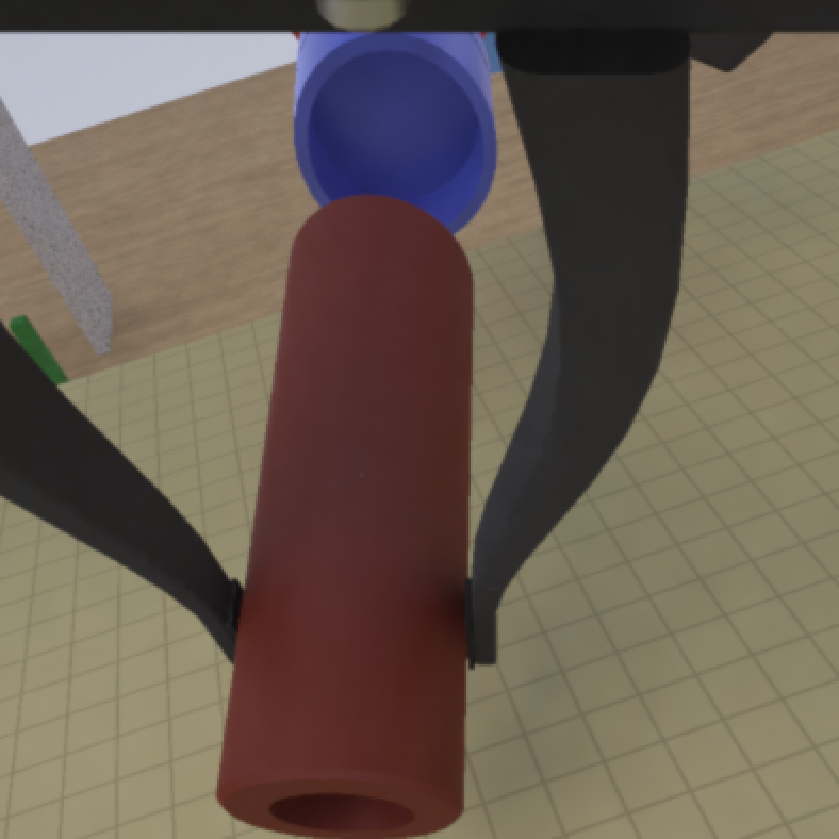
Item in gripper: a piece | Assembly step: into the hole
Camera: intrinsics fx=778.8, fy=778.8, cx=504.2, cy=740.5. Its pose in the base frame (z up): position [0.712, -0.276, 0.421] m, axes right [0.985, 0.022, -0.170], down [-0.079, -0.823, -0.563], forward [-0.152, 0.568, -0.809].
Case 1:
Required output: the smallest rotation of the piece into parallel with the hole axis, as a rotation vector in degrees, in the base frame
[0, -1, 4]
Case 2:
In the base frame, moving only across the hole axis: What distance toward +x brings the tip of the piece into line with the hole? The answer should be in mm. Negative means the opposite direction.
+4.2
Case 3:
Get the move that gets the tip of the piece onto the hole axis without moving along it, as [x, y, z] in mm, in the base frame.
[4.2, -0.3, 2.1]
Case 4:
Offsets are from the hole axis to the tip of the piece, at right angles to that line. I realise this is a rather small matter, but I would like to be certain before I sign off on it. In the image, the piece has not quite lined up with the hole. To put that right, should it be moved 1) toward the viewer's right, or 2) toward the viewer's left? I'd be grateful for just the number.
1
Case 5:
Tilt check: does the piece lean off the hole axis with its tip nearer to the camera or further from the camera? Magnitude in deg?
nearer, 0.9°
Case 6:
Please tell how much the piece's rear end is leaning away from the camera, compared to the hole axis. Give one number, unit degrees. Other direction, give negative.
+0.9
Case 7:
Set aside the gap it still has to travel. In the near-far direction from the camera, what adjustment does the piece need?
Move it nearer the camera.
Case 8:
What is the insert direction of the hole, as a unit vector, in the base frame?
[-0.05, 0.97, 0.24]
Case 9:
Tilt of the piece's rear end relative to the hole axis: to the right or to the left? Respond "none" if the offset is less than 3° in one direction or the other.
left
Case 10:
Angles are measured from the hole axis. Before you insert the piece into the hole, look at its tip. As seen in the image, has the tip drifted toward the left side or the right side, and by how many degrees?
The right side, 3.8 degrees
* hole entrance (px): (397, 153)
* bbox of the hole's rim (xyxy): [307, 50, 483, 237]
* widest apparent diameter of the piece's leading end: 190 px
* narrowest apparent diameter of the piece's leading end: 158 px
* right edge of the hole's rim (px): (483, 160)
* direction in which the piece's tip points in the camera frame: [0.00, -0.93, 0.36]
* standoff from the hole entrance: 35.9 mm
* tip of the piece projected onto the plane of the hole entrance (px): (381, 168)
